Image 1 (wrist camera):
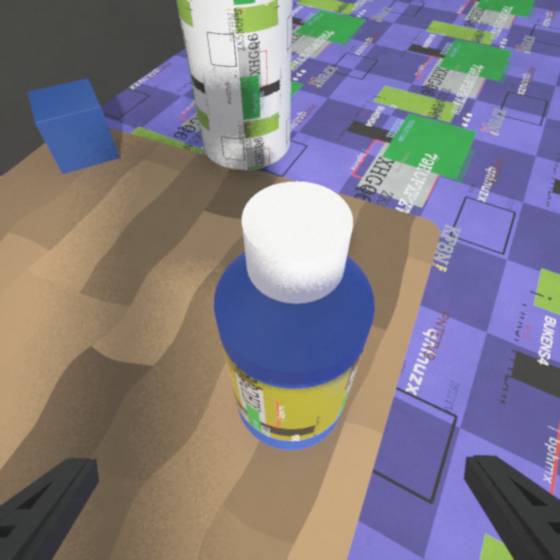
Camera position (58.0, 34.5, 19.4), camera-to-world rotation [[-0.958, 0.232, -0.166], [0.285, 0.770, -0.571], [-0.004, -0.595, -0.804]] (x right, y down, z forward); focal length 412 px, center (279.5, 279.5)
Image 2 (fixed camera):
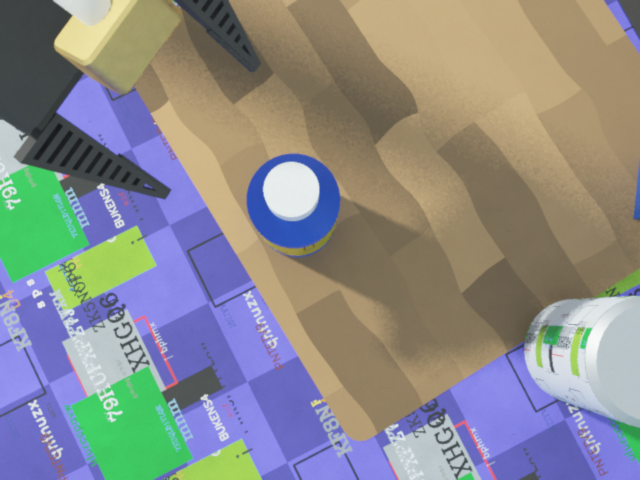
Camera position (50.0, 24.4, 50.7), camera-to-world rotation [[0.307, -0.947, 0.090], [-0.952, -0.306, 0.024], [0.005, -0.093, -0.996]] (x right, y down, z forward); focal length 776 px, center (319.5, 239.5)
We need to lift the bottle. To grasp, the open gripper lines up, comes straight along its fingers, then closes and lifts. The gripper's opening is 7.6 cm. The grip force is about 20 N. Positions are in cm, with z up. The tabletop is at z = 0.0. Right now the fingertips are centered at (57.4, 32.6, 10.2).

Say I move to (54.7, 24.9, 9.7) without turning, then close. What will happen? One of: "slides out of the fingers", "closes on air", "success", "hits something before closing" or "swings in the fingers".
success

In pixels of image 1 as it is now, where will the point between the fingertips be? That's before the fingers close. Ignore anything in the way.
(292, 210)
